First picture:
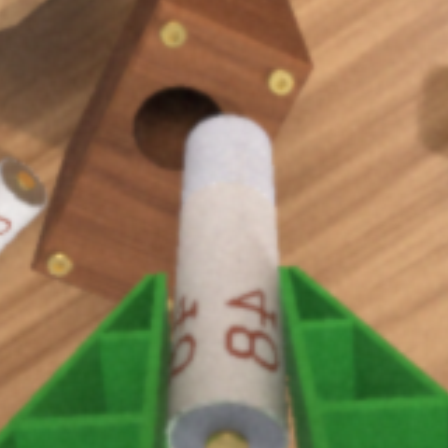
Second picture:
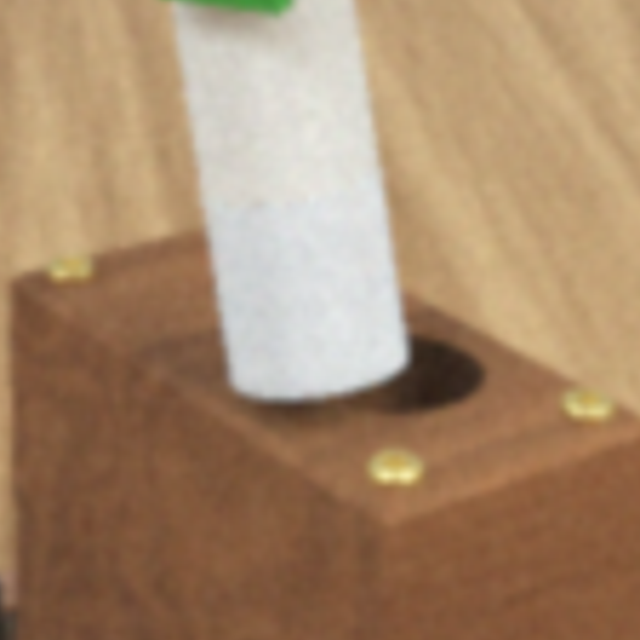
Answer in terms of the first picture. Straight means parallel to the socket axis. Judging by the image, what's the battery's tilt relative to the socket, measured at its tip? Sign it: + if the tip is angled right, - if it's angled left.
3°
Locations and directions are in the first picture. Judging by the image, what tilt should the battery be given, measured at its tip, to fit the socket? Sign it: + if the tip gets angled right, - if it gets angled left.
-3°
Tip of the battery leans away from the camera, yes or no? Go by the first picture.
No
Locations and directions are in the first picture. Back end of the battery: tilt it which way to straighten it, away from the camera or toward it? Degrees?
Toward the camera, 12°
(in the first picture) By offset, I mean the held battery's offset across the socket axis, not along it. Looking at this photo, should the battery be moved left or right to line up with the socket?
It should be moved left.
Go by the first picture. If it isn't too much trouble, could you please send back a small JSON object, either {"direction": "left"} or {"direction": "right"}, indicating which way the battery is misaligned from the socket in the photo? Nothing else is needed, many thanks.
{"direction": "right"}
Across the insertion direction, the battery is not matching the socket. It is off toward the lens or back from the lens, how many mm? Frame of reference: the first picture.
Back from the lens, 3 mm.
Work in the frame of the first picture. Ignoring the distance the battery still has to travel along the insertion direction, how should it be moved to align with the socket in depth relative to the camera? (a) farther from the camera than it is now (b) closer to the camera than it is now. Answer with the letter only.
b
